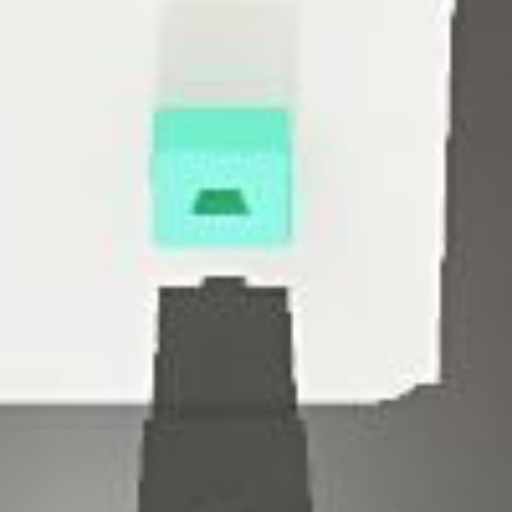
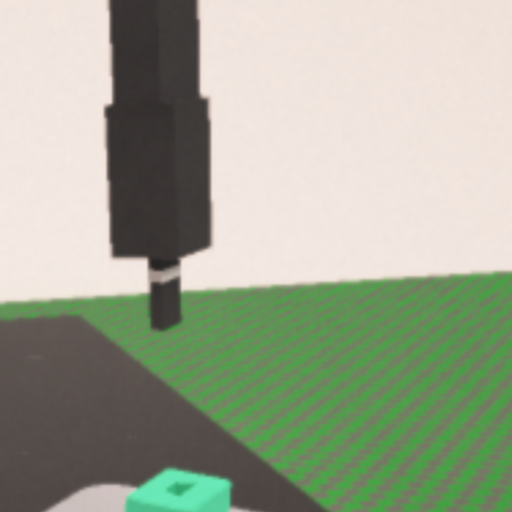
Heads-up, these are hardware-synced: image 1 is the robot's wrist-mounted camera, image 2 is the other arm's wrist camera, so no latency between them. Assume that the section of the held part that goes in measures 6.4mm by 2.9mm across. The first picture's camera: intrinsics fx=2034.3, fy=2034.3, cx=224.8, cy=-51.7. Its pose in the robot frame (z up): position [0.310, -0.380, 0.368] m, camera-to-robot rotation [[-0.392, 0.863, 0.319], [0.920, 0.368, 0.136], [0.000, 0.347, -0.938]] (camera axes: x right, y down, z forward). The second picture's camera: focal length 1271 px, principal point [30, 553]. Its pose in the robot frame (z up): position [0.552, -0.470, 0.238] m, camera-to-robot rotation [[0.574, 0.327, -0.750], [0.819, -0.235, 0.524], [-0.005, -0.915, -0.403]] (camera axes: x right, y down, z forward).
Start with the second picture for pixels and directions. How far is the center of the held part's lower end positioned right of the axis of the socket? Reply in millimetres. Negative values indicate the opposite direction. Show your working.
Leading end at [164, 326], socket at [179, 488]
Gap along the axis ≈ 26.0 mm
Pushed straight in, it lands at [158, 483]
Its miss has a component of 20.8 px left
Scale that way ≈ 6.15 px/mm
Offset = 20.8 / 6.15 = 3.4 mm
=> -3.4

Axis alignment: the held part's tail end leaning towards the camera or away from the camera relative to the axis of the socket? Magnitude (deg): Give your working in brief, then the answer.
If it were straight, the held part would be seen about 76° from end-on
It's seen about 78° from end-on
Its tail end leans 78 - 76 = 2° away from the camera, so its leading end points towards the camera
=> away, 2 degrees

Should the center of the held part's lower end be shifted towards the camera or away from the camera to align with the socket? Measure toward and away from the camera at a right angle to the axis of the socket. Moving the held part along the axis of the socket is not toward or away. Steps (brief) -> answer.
The second picture: leading end at [164, 326], socket at [179, 488]
The first picture: leading end at [223, 288], socket at [220, 201]
Let g be the gap along the axis, d the offset away from the second picture's camera, and s the offset to the right in the second picture
s ≈ -3.4 mm
In the second picture it looks 25.0 mm out along the axis: 0.94 g + 0.35 d = 25.0
In the first picture it looks 0.4 mm across the axis (right is positive): 0.9 d + 0.43 s = 0.4
Solving: g = 25.8 mm, d = 2.1 mm
=> towards

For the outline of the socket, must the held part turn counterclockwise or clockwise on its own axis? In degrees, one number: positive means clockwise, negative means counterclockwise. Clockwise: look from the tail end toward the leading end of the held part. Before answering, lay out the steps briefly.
Across its leading end, its midline runs from [155, 326] to [172, 327]
Matched to the socket, that would run from [155, 326] to [172, 327]
So it's rolled about 0°
=> 0

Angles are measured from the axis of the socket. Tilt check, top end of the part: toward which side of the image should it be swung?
Right

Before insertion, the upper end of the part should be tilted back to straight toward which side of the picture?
Right
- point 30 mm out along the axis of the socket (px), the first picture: [219, 343]
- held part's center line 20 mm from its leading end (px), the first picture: [224, 385]
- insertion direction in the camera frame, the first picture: [0.00, -0.35, 0.94]
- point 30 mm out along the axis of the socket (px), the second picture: [187, 304]
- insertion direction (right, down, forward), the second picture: [0.01, 0.92, 0.40]
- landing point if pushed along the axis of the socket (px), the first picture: [223, 170]

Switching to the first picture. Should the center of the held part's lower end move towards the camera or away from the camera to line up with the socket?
away

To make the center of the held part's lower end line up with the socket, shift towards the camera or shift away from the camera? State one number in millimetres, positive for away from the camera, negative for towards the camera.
3.9

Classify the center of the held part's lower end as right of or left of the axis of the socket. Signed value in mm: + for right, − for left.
0.4
